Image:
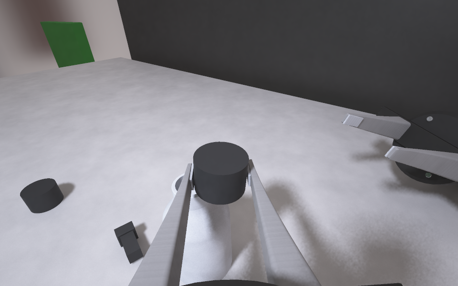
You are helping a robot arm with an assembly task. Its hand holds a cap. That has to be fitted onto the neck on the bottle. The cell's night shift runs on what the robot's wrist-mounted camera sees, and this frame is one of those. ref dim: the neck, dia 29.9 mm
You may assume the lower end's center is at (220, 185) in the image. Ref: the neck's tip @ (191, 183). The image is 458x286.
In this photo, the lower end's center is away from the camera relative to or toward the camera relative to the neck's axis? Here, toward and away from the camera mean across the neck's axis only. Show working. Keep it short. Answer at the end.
Lower end at (220, 185), neck at (191, 183)
Gap along the axis ≈ 4.8 mm
Pushed straight on, it lands at (220, 190)
Its miss has a component of 11.3 px toward the camera
Scale that way ≈ 0.93 px/mm
Offset = 11.3 / 0.93 = 12.2 mm
Final answer: toward
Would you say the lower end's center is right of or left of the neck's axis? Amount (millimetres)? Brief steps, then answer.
Lower end at (220, 185), neck at (191, 183)
Gap along the axis ≈ 4.8 mm
Pushed straight on, it lands at (220, 190)
Its miss has a component of 27.6 px right
Scale that way ≈ 1.39 px/mm
Offset = 27.6 / 1.39 = 19.9 mm
Final answer: right, 19.9 mm
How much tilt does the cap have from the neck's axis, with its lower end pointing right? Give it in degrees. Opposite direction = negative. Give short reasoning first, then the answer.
Lower end at (220, 185)
20 mm back along its center line: (220, 162)
If it were straight, that would be at (218, 162)
The difference has a component of 2.5 px right
At about 1.53 px/mm, that's 2.5 / 1.53 = 1.6 mm
Its top leans asin(1.6 / 20) = 5° that way, so its lower end points left
Final answer: -5
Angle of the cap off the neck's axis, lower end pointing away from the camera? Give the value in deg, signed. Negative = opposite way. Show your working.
Lower end at (220, 185)
20 mm back along its center line: (220, 162)
If it were straight, that would be at (218, 162)
The difference has a component of 0.8 px toward the camera
At about 0.91 px/mm, that's 0.8 / 0.91 = 0.9 mm
Its top leans asin(0.9 / 20) = 3° that way, so its lower end points away from the camera
Final answer: 3
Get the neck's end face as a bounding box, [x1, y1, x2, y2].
[172, 171, 211, 197]
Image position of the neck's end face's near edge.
(192, 196)
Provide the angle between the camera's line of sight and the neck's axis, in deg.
50 degrees
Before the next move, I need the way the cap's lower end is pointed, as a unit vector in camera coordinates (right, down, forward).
[-0.05, 0.84, 0.54]
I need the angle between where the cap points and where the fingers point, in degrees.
88 degrees
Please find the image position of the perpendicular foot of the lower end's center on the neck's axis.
(191, 178)
